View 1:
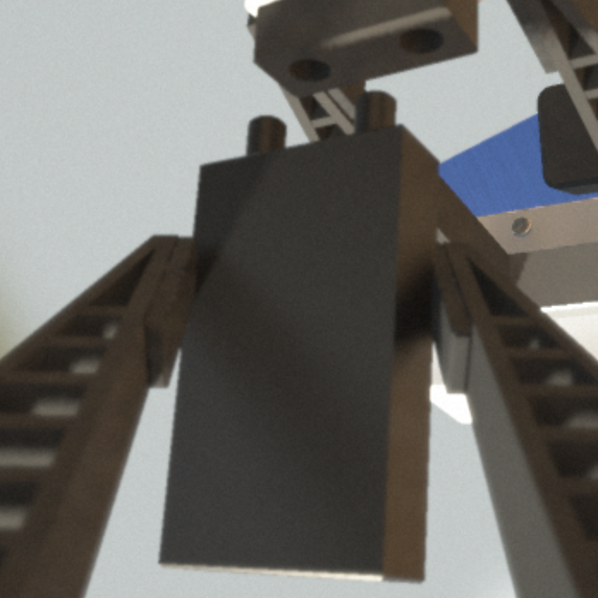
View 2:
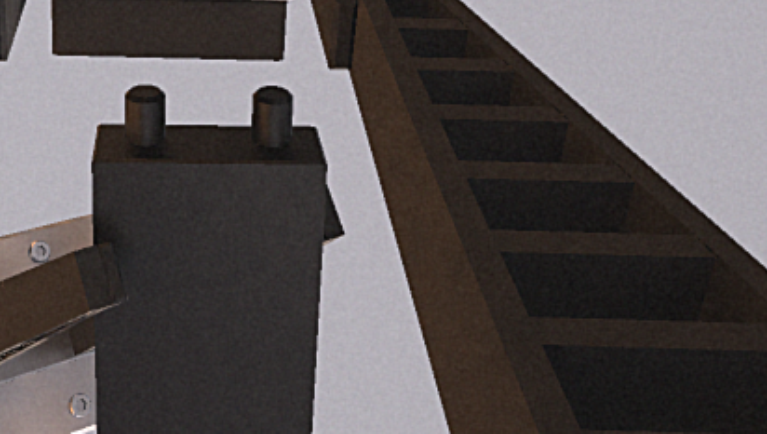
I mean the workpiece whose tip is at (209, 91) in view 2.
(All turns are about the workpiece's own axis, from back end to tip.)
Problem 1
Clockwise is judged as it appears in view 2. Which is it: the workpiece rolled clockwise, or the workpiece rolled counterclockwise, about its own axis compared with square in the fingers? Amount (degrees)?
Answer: clockwise, 31°
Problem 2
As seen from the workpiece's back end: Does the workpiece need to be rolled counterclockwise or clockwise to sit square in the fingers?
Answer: clockwise
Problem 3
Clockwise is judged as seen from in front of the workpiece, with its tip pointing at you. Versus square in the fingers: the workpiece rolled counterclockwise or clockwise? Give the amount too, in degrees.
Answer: clockwise, 31°
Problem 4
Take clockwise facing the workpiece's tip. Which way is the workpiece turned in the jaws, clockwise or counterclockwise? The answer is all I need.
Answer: clockwise
